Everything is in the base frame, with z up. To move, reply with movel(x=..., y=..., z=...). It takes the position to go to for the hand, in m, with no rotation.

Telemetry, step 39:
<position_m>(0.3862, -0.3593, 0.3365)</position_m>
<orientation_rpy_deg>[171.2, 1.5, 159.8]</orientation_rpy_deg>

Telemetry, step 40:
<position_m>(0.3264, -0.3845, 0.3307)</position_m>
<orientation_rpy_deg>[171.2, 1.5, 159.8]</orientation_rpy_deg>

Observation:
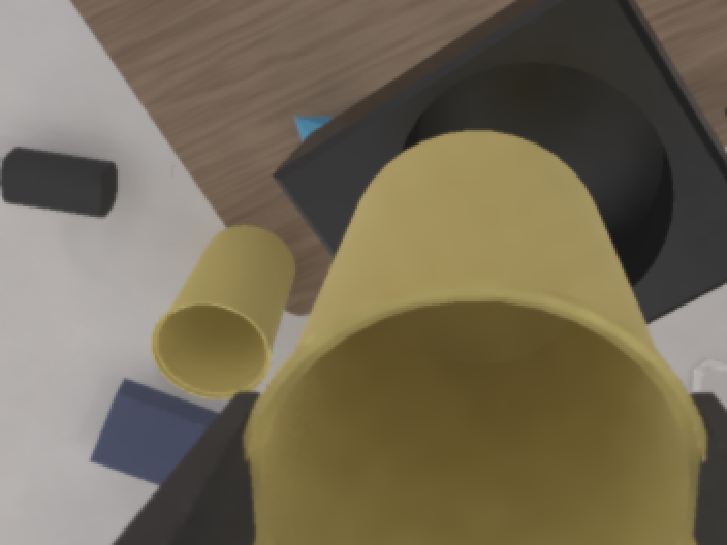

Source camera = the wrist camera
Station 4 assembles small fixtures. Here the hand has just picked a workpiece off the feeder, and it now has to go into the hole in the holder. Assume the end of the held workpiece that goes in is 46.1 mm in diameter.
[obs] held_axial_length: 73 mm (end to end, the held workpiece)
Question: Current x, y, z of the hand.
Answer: (0.3264, -0.3845, 0.3307)

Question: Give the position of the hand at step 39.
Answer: (0.3862, -0.3593, 0.3365)

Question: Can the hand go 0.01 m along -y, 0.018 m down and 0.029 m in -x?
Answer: movel(x=0.2974, y=-0.3945, z=0.3127)
